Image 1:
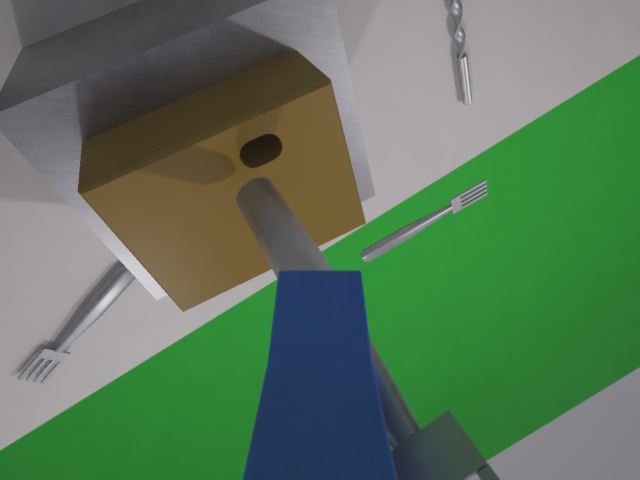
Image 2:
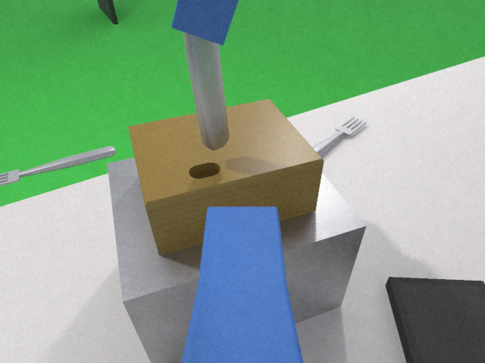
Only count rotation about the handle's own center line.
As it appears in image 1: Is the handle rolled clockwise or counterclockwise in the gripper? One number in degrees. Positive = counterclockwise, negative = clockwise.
+27

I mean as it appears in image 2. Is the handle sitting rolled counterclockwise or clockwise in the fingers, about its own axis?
Counterclockwise
